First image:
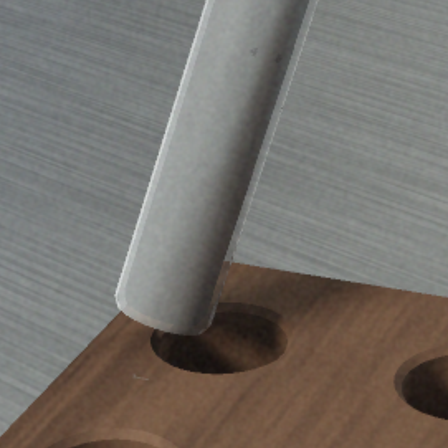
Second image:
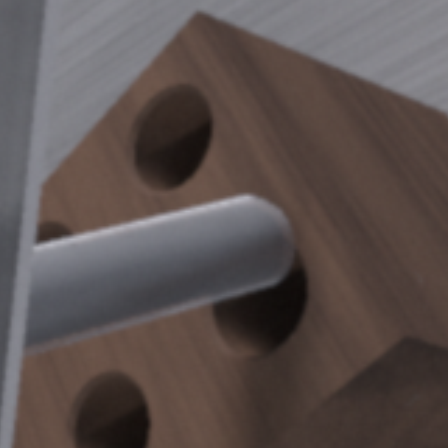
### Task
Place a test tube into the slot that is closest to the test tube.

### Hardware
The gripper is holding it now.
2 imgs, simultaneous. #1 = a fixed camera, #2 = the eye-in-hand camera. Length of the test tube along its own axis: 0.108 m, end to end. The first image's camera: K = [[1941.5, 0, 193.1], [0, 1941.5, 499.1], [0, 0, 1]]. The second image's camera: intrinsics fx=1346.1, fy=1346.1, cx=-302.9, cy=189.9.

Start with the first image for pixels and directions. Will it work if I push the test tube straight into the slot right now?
No. Tilt the test tube's rear end 21 degrees to the left and 13 degrees toward the viewer, pivoting on its tip. Shift the test tube 6.9 mm to the right. Then push it straight in.
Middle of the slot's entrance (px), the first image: (222, 337)
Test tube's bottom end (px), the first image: (160, 317)
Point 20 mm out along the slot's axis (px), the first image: (214, 177)
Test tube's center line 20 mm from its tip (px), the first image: (214, 150)
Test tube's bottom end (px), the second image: (258, 240)
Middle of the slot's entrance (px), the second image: (254, 296)
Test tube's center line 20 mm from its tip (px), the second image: (144, 270)
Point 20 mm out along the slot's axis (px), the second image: (134, 259)
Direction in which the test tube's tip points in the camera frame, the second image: [0.87, -0.16, 0.47]
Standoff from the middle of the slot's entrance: 3.2 mm
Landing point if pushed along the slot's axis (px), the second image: (277, 246)
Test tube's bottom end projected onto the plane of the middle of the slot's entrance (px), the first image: (162, 341)
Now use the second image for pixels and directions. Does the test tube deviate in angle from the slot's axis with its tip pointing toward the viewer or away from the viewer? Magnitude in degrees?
9 degrees away
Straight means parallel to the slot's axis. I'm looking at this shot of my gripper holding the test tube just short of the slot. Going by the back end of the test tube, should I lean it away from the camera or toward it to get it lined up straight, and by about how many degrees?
Away from the camera, 9°
